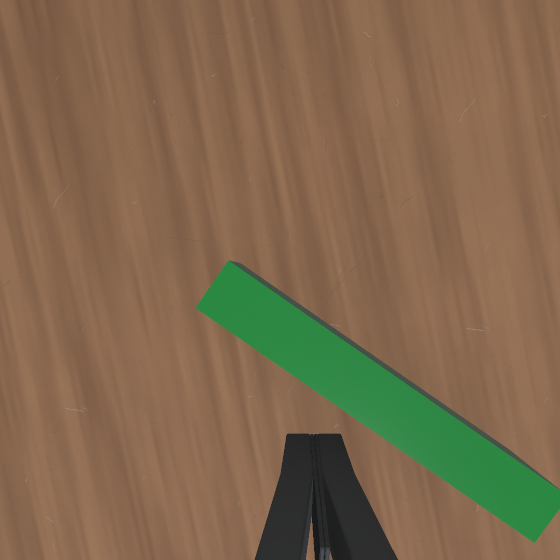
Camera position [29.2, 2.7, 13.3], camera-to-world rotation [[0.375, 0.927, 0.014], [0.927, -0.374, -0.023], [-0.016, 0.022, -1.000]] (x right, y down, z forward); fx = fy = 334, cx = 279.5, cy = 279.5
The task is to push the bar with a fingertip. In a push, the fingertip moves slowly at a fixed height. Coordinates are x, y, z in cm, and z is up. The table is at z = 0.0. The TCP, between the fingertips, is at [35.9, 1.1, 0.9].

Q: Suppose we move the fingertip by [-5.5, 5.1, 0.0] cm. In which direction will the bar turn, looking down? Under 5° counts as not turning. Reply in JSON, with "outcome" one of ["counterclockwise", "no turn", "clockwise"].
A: {"outcome": "clockwise"}

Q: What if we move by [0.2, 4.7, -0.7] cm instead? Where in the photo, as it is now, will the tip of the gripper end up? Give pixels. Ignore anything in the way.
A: [424, 406]

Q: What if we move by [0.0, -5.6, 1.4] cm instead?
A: [161, 539]

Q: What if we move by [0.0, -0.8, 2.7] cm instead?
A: [294, 515]
